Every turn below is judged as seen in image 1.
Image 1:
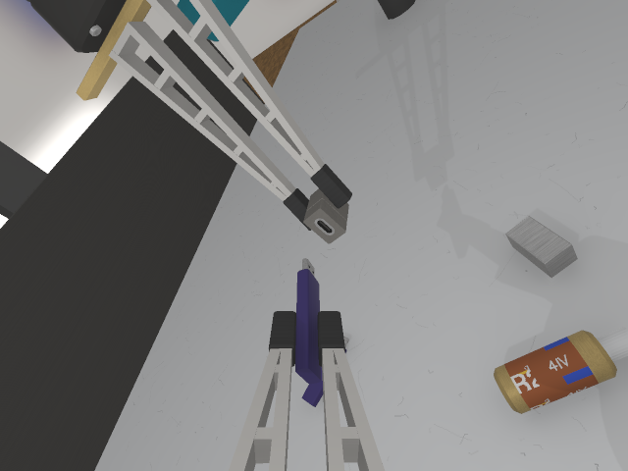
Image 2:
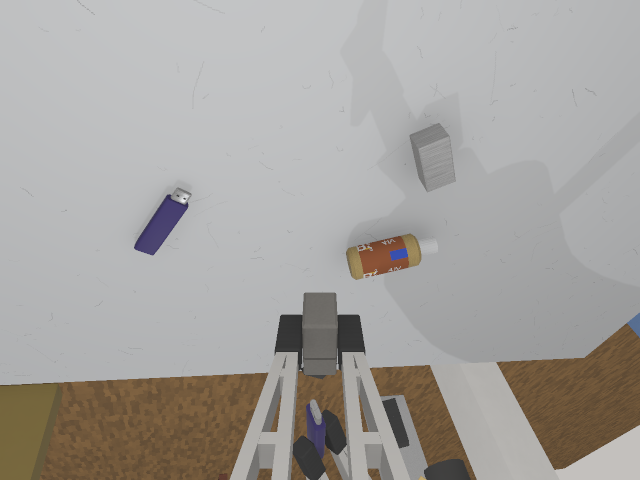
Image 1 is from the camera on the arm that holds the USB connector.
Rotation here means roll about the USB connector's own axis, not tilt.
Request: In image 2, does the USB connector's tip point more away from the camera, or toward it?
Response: Toward
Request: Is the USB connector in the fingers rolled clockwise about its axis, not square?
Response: No
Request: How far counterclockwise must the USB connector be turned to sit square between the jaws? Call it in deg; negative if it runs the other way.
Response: -25.3
